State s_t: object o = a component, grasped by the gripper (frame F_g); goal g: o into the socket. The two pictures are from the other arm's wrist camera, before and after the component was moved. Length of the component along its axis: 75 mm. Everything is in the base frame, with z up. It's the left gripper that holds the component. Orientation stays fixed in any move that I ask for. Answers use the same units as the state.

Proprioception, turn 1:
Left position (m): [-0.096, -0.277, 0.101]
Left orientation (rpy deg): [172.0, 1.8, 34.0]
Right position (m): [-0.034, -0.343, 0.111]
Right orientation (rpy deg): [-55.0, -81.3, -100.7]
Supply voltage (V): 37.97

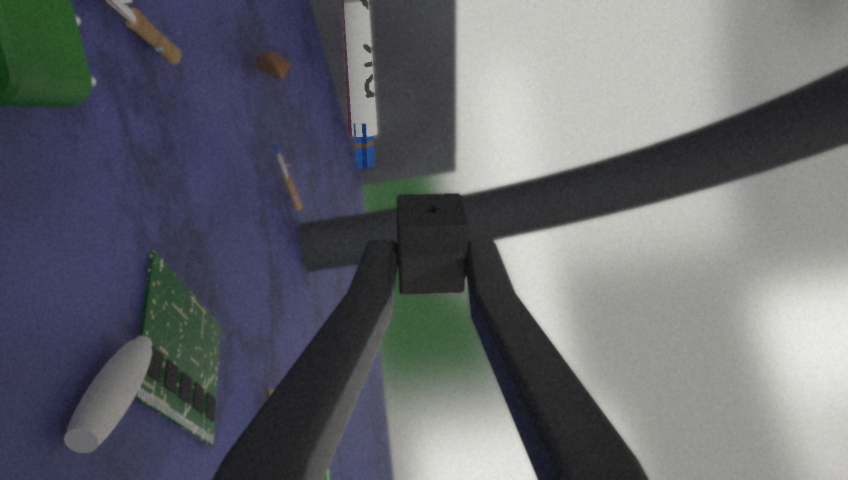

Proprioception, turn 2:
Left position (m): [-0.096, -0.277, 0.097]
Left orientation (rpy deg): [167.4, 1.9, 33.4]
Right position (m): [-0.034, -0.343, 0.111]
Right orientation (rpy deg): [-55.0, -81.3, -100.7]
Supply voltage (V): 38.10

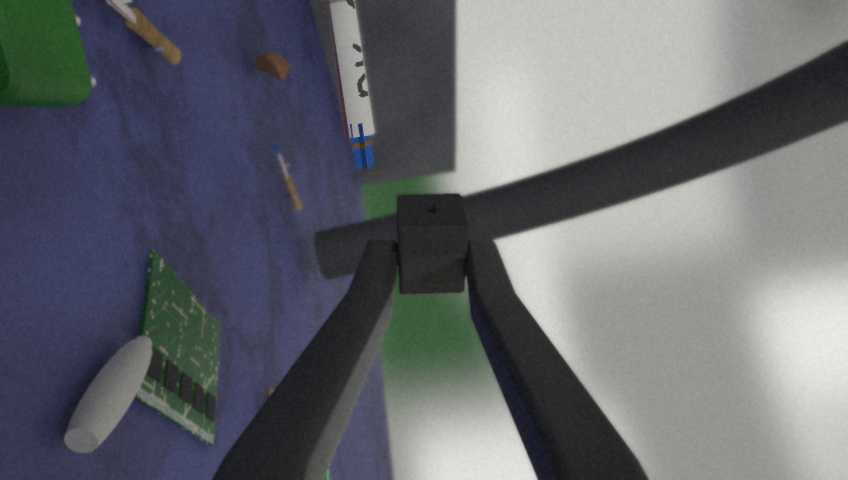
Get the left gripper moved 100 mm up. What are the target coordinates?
[-0.096, -0.277, 0.197]
